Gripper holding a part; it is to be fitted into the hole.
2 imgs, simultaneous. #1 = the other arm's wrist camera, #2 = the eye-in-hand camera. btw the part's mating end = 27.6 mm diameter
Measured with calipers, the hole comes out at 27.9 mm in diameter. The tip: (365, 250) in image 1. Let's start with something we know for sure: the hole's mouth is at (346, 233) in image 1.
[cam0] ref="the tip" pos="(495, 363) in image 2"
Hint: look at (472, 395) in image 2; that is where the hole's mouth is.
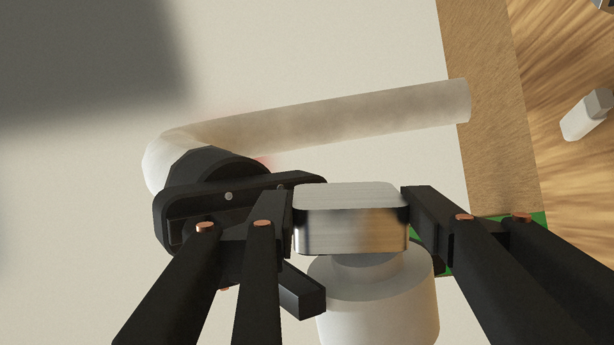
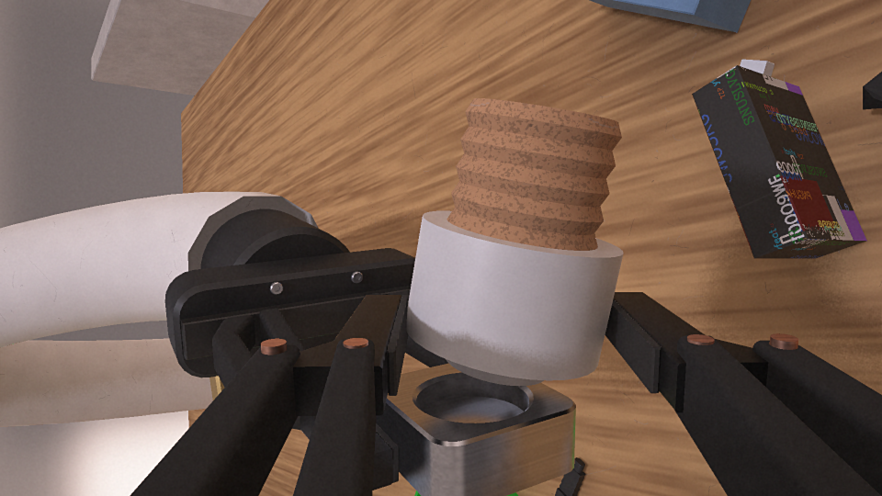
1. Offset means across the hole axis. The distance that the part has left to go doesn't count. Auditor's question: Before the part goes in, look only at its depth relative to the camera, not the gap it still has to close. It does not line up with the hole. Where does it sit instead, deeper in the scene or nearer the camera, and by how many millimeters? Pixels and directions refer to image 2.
Deeper in the scene, 4.5 mm
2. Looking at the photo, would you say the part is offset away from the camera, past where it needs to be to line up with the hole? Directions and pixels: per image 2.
Yes
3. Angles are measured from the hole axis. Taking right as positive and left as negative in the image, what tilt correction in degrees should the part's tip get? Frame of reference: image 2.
10°
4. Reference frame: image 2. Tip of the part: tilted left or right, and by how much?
Left by 10°
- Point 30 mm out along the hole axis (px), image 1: (347, 306)
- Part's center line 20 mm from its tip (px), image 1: (372, 295)
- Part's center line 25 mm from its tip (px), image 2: (514, 267)
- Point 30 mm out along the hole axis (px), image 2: (472, 277)
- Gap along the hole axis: 6.6 mm
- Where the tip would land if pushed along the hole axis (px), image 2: (495, 388)
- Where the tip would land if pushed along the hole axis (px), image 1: (365, 233)
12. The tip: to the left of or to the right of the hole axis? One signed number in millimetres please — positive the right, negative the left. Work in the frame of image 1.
+7.4
